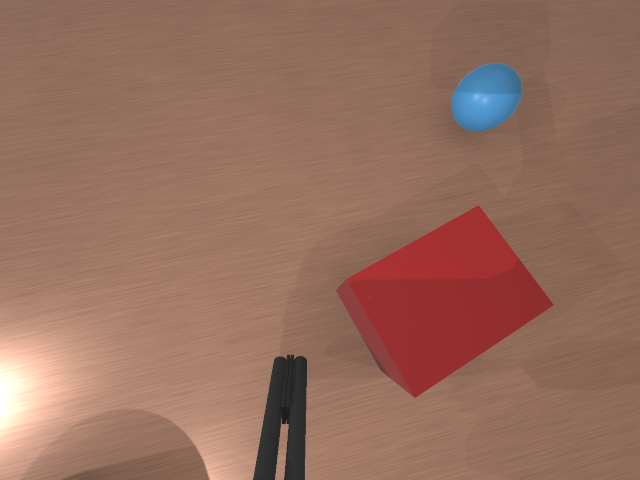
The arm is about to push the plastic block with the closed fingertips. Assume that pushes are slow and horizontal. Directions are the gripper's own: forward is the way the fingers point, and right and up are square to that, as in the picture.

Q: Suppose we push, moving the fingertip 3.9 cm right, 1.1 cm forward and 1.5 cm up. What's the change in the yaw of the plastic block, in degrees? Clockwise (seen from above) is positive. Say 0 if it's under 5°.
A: 0

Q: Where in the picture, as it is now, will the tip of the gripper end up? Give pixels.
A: (374, 317)

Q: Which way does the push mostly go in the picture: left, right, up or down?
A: right

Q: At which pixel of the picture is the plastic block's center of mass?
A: (424, 296)

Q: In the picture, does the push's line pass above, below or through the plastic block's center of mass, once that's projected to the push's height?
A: Through it
